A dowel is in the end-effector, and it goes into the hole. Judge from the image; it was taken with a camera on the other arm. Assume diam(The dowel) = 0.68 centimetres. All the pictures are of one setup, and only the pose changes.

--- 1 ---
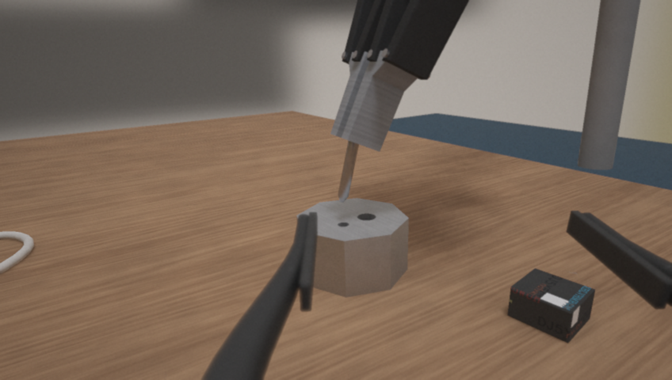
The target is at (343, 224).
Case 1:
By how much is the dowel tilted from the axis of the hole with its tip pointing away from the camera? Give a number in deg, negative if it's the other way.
-3
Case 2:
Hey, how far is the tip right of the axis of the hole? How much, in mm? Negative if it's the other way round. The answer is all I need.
-0.5
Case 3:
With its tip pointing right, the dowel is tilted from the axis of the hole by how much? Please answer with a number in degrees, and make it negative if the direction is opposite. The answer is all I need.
-13
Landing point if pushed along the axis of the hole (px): (342, 221)

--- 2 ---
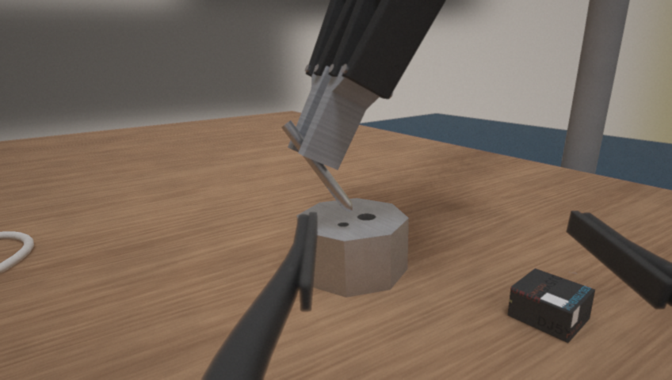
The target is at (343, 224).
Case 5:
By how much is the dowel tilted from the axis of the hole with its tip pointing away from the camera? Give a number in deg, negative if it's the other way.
-4
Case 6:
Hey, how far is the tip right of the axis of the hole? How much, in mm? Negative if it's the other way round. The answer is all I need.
+4.9
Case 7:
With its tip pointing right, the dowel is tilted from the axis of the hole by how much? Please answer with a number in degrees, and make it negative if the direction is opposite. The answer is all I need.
+34
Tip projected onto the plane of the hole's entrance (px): (351, 230)

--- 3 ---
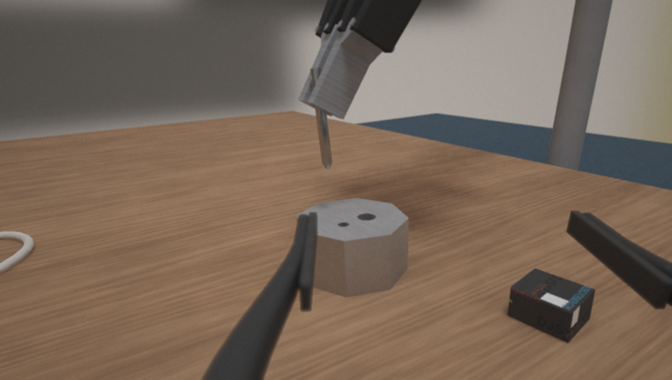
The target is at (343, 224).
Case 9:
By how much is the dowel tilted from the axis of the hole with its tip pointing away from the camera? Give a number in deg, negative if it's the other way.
-5
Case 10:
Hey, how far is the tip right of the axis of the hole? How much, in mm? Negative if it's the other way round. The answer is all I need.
-8.3
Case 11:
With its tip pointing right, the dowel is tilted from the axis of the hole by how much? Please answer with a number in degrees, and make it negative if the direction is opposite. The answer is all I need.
+5
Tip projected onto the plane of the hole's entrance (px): (329, 212)

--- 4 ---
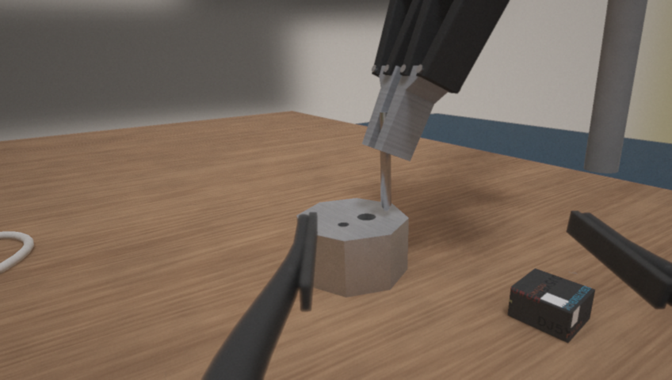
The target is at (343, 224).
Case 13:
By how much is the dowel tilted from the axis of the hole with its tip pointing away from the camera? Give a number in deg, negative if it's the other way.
-3
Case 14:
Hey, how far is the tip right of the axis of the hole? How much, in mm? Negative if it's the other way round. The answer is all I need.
+26.7
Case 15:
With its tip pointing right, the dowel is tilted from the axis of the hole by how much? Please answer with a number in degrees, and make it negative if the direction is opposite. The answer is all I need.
0
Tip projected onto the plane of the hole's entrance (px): (386, 215)

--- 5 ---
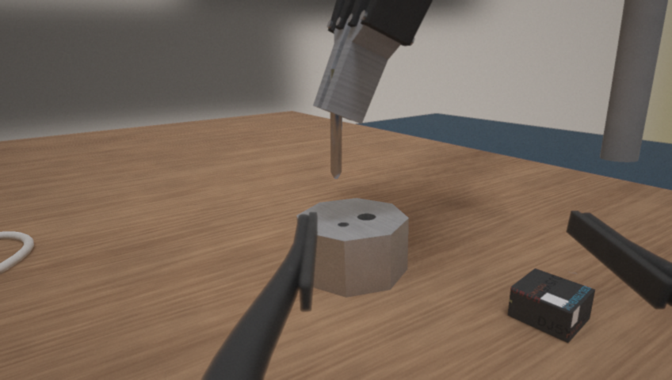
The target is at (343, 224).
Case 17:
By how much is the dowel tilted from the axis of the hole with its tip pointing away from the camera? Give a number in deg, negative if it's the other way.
-1
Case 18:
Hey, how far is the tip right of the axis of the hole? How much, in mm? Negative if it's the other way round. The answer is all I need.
-3.4
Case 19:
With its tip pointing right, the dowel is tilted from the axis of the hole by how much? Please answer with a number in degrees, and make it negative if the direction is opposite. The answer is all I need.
-2
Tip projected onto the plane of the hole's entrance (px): (337, 224)

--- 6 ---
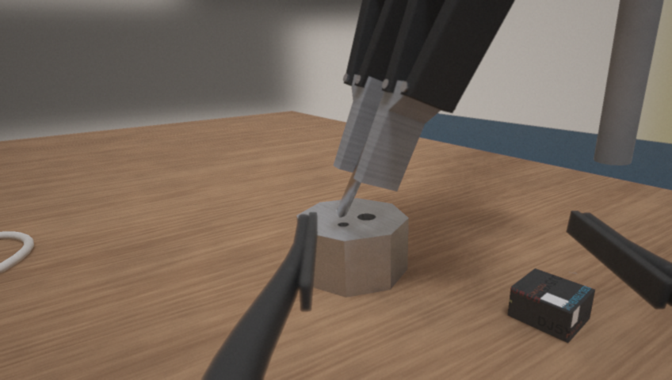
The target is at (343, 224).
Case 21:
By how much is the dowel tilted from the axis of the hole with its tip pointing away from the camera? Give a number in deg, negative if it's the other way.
+30
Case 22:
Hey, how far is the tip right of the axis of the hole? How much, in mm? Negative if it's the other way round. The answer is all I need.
-1.8
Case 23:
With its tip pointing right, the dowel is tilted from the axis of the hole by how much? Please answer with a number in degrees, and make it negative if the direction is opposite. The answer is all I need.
-17
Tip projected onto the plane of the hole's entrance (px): (340, 224)

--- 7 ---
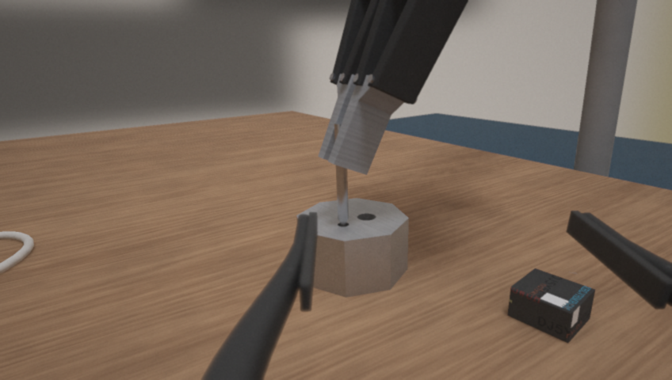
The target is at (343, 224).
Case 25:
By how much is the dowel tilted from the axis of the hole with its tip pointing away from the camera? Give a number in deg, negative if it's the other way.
0
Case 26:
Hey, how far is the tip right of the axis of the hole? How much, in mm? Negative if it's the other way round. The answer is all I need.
0.0
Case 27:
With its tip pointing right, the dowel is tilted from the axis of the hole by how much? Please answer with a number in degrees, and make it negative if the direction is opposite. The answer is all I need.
0
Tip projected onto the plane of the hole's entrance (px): (343, 224)

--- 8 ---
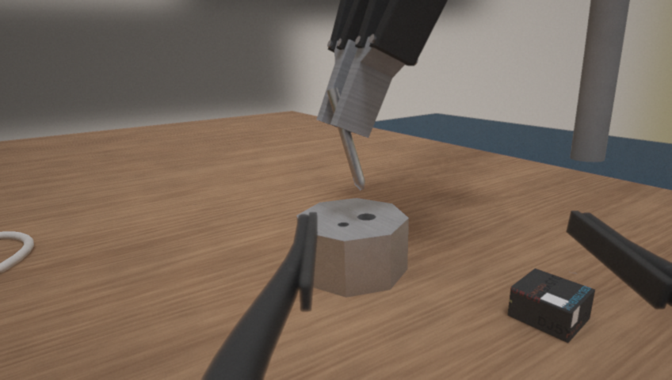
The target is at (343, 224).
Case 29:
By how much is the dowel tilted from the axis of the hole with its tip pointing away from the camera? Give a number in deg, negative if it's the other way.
-16
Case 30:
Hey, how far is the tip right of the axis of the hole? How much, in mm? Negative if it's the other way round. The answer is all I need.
+11.7
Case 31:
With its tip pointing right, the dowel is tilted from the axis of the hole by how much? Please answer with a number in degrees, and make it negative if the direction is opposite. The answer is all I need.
+15
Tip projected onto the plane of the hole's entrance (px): (362, 223)
